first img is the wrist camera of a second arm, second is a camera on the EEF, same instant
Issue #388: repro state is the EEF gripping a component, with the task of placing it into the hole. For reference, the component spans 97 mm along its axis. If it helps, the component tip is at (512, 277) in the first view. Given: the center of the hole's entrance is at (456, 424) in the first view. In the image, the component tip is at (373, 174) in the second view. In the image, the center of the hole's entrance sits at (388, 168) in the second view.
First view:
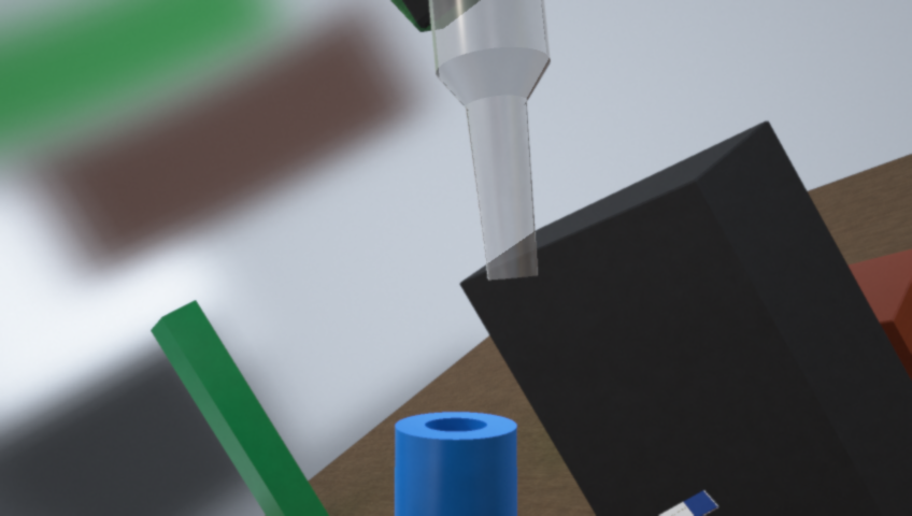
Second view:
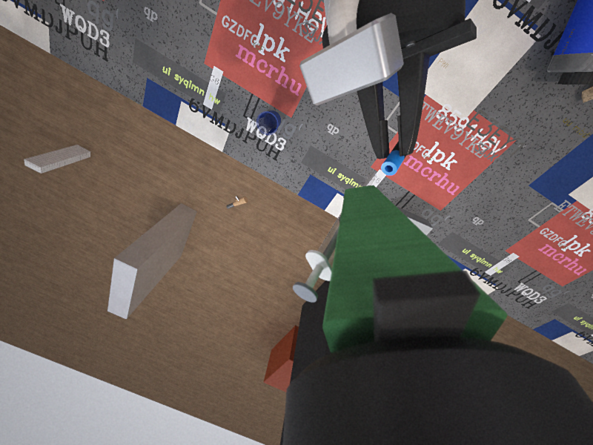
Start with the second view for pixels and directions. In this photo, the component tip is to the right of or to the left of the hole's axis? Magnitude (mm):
6.6 mm left
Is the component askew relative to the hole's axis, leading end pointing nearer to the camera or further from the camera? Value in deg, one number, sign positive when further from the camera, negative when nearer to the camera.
+5
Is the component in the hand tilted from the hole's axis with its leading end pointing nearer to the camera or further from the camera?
Further
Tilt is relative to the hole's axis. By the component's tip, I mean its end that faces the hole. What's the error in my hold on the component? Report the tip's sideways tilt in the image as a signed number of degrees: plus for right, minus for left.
-3°
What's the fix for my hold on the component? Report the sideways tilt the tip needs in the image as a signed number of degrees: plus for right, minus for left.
3°
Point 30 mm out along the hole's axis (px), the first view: (456, 92)
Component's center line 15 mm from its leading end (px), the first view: (495, 98)
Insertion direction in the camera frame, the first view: [0.00, 1.00, -0.05]
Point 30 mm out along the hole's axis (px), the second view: (371, 195)
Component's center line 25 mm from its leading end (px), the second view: (360, 196)
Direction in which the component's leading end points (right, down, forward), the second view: [0.49, -0.64, 0.59]
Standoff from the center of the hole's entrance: 13.0 mm
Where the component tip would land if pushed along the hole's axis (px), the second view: (380, 163)
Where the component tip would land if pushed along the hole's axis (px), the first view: (513, 437)
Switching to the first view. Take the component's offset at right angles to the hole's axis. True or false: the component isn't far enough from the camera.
True
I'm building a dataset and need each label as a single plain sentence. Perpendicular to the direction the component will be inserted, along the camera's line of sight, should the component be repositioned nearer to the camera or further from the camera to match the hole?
It should be repositioned further from the camera.
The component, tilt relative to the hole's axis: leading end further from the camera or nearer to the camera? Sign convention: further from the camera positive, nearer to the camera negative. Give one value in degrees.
+2
